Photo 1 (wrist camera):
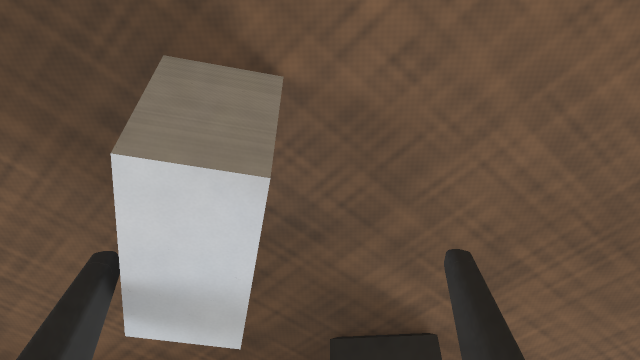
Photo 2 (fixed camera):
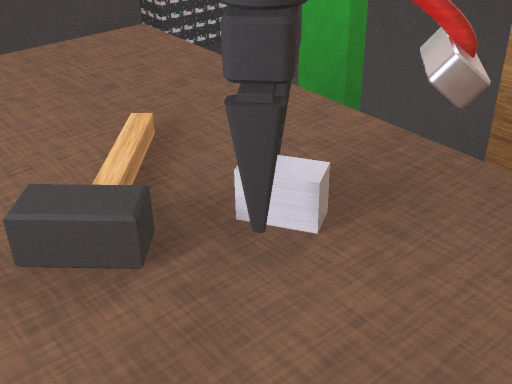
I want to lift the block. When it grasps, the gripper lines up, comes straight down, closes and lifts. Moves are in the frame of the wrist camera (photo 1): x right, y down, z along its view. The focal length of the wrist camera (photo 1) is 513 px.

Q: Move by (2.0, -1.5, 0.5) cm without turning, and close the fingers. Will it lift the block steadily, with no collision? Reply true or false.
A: false

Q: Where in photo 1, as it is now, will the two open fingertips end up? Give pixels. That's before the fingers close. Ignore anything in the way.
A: (193, 206) and (507, 204)
